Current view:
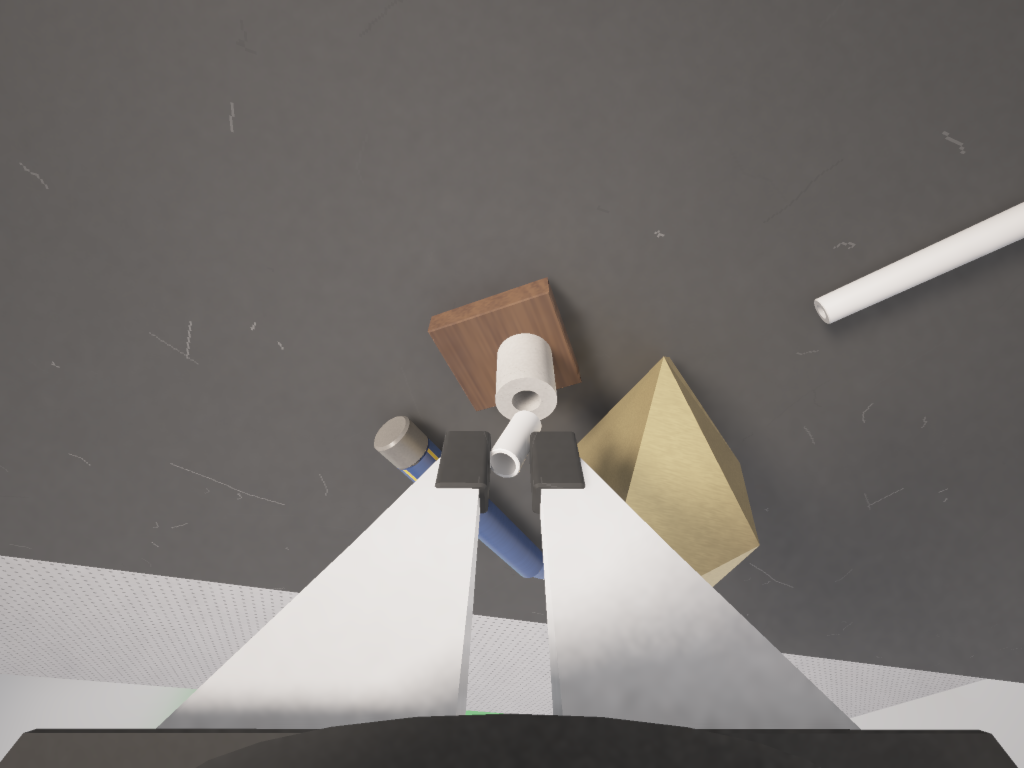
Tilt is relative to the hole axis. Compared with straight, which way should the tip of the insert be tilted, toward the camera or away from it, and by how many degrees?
Toward the camera, 14.9°

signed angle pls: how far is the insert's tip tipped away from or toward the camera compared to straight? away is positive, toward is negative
+14.9°

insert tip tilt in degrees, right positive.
18.4

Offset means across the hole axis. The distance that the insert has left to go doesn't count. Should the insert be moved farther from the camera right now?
Yes
